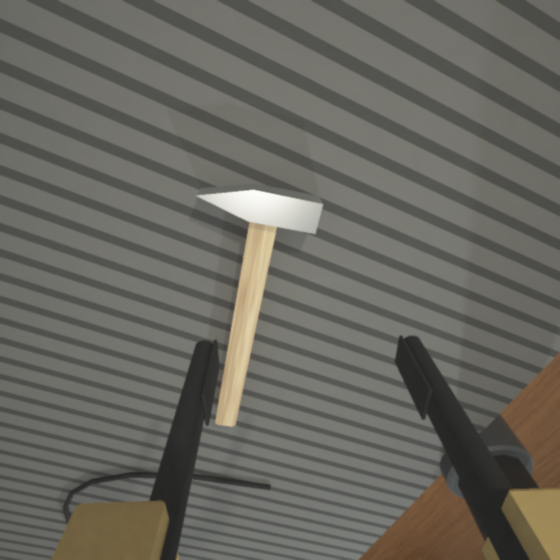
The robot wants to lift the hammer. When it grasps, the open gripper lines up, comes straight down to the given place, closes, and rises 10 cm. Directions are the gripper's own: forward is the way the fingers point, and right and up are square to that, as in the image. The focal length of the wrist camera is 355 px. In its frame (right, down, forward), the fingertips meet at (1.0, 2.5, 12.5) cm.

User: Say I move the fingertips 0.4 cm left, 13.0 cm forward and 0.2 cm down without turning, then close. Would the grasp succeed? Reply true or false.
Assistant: false
